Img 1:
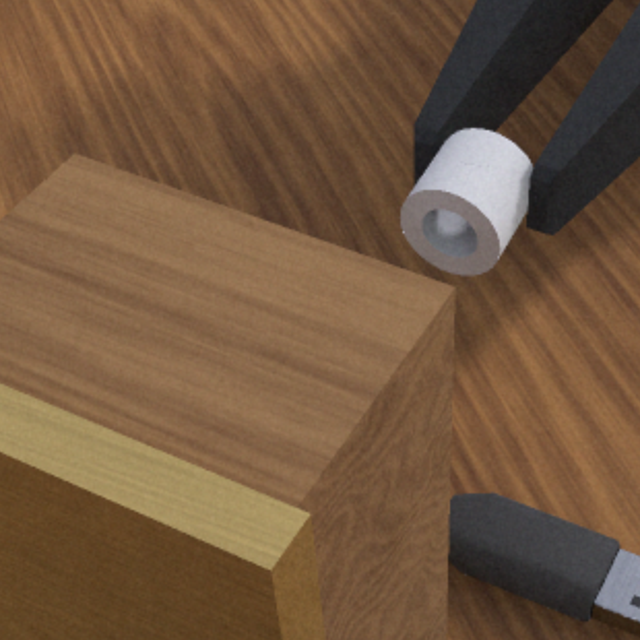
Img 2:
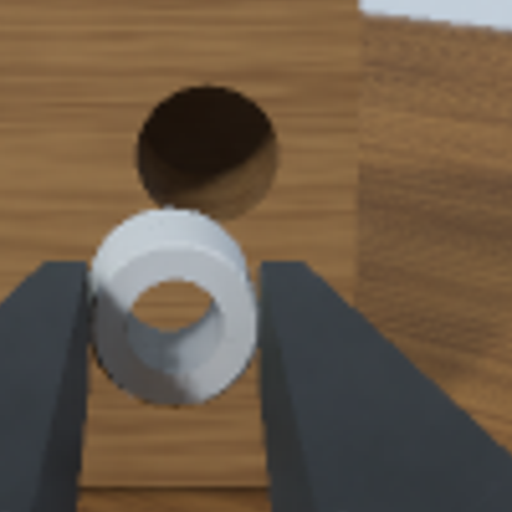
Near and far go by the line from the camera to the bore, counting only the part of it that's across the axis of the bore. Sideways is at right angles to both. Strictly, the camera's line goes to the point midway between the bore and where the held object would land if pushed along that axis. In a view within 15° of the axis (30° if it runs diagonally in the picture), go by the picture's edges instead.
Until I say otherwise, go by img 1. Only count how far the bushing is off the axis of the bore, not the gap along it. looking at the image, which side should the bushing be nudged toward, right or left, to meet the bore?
left

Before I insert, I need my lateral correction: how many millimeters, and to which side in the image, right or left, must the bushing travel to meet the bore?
5.6 mm, left

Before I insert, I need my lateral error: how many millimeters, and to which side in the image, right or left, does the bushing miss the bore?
5.6 mm, right

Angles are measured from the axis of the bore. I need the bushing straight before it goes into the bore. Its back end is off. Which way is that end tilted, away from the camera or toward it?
Toward the camera.

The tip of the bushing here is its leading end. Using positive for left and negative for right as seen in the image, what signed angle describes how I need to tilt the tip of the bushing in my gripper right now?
3.4°
